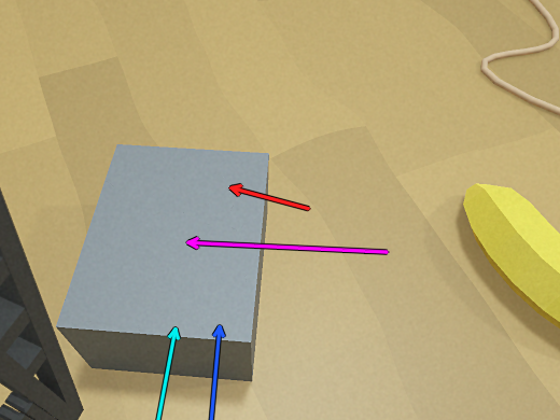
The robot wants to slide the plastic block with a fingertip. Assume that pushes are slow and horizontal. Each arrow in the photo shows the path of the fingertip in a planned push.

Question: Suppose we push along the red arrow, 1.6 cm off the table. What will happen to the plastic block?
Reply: It slides, and turns counterclockwise by about 20° (seen from above).
